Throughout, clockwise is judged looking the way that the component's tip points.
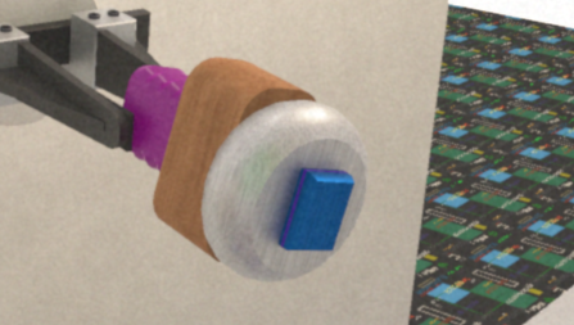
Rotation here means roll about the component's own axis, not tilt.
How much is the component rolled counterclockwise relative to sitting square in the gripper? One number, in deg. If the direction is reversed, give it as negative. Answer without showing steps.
+14

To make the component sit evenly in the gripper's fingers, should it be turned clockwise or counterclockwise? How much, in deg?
Clockwise, 14 deg
